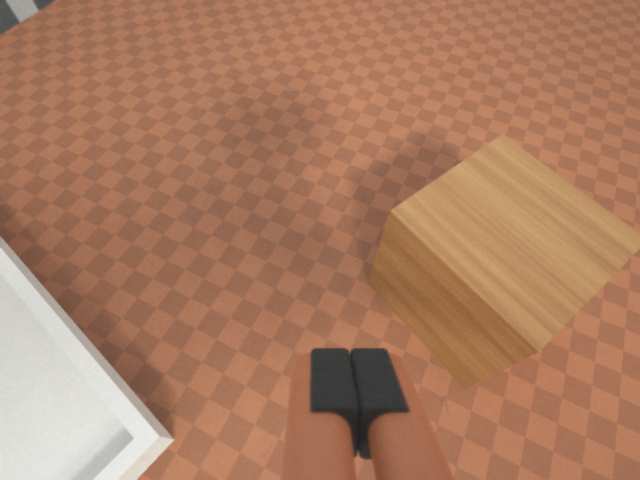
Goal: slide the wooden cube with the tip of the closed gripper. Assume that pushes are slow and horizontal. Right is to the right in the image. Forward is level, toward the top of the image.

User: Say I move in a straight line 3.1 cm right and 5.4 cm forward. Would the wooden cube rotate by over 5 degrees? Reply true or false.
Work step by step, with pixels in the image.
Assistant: The push goes from (348, 369) to (433, 207).
In the image, it goes mostly up.
The center of mass is at (482, 265). Projected to the push's height, it's at (504, 239).
The push's line passes left of the center of mass.
Pushing up, left of the center of mass, turns it clockwise.
Answer: true

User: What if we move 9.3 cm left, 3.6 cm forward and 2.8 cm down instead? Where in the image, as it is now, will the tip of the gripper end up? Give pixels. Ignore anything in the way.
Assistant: (90, 286)

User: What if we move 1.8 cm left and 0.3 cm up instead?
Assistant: (282, 366)
